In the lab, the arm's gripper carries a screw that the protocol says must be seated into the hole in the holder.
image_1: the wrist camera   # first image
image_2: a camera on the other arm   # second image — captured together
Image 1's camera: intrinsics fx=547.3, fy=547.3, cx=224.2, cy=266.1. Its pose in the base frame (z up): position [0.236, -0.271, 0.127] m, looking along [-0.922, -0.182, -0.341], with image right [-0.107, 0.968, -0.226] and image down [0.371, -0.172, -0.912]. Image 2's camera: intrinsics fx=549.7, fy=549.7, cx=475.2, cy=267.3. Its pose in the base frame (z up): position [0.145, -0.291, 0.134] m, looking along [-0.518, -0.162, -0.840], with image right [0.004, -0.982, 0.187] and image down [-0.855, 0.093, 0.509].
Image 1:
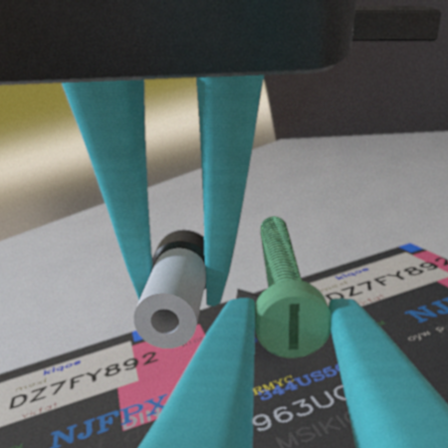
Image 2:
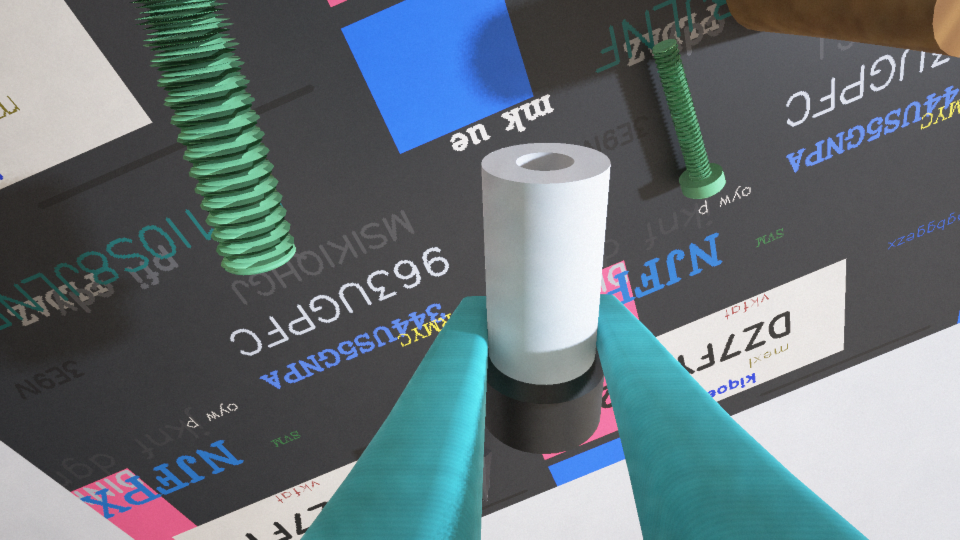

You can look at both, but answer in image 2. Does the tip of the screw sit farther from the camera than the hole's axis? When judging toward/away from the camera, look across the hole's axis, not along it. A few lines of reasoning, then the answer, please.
Image 2: tip at [260, 259], hole at [545, 161]
Image 1: tip at [273, 228], hole at [165, 321]
Let g be the gap along the axis, d the offset away from image 2's camera, and s the offset to the right in image 2
s ≈ -28.3 mm
In image 2 it looks -7.8 mm out along the axis: 0.95 g + 0.3 d + 0.07 s = -7.8
In image 1 it looks -26.2 mm out along the axis: 0.52 g + 0.76 d + 0.39 s = -26.2
Solving: g = 0.2 mm, d = -20.1 mm
So: No
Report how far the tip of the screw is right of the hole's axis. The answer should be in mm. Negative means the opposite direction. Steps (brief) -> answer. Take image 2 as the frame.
Tip at [260, 259], hole at [545, 161]
Gap along the axis ≈ 0.3 mm
Pushed straight in, it lands at [261, 262]
Its miss has a component of 282.1 px left
Scale that way ≈ 9.96 px/mm
Offset = 282.1 / 9.96 = 28.3 mm
So: -28.3
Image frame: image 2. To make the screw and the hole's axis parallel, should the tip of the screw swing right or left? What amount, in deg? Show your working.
Tip at [260, 259]
10 mm back along its center line: [222, 139]
If it were straight, that would be at [229, 139]
The difference has a component of 6.9 px left
At about 13.97 px/mm, that's 6.9 / 13.97 = 0.5 mm
Its back end leans asin(0.5 / 10) = 3° that way, so its tip points right
So: Left, 3°
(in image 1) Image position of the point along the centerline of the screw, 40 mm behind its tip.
[292, 318]
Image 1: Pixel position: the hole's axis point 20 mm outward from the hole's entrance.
[149, 370]
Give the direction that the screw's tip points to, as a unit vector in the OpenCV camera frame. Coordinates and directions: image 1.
[0.01, -0.41, 0.91]
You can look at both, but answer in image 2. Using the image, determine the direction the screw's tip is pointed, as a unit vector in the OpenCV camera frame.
[0.09, 0.87, 0.48]
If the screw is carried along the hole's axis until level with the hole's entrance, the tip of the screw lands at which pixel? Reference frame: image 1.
[273, 227]
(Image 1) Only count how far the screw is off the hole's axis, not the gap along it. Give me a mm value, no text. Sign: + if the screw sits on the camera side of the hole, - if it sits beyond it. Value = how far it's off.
27.9
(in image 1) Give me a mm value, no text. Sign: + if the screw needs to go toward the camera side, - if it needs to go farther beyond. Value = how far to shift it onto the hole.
-27.9
